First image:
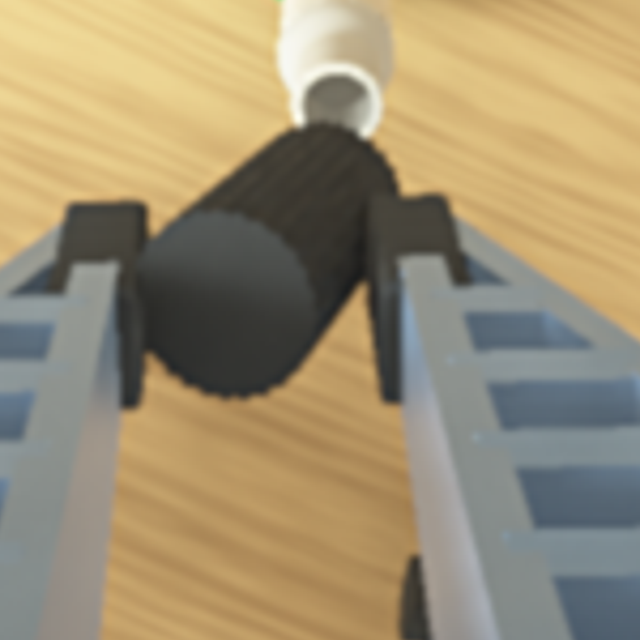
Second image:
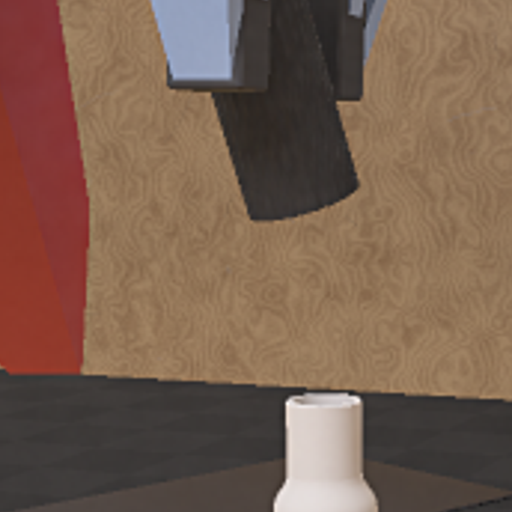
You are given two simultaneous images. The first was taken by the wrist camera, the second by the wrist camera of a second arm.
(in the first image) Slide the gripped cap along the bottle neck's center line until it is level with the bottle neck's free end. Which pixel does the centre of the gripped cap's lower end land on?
[326, 93]
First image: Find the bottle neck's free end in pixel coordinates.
[337, 106]
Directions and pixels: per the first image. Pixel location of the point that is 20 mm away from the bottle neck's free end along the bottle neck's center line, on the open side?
[338, 182]
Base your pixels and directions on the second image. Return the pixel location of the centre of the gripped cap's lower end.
[304, 201]
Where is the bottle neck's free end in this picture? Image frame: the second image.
[323, 400]
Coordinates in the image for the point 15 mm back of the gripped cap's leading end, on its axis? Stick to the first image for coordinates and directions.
[278, 247]
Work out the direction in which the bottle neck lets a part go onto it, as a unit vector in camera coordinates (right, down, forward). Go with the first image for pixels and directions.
[0.05, -0.29, 0.96]
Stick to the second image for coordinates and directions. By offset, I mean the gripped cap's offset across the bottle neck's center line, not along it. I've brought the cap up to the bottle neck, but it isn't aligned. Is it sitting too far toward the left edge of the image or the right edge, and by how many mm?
The left edge, 2 mm
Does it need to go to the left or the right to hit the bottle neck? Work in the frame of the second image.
right
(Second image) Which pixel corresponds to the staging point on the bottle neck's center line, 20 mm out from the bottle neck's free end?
[320, 253]
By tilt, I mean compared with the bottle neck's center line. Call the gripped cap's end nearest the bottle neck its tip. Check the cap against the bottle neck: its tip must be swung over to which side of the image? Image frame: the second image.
Left
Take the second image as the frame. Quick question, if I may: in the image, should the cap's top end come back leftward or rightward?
It should come back 15° rightward.
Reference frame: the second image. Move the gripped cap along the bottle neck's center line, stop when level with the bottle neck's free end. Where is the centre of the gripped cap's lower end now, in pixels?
[308, 400]
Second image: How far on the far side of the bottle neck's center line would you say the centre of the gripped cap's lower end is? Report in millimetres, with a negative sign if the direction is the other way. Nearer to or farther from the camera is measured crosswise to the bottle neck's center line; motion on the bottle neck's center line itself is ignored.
0
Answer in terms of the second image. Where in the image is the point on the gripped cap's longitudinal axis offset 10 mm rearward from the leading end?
[283, 129]
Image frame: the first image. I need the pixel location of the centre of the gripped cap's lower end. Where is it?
[325, 198]
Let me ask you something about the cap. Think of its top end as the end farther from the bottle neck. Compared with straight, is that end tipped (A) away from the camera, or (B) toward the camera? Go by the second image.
B
